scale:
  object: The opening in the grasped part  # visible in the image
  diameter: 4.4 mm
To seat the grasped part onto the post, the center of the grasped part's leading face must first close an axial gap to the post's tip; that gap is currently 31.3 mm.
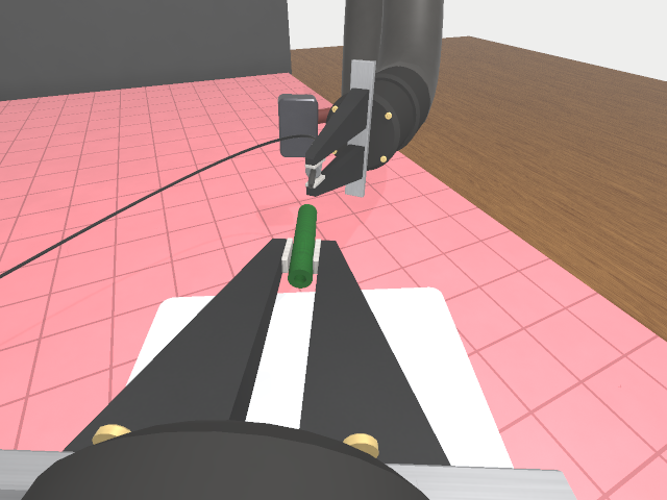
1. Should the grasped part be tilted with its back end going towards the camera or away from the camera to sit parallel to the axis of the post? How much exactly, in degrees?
0°

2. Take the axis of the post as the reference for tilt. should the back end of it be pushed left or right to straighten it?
left

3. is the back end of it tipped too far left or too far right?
right
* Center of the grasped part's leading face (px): (307, 212)
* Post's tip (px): (310, 185)
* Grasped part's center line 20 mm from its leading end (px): (305, 234)
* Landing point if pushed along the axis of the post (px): (312, 185)
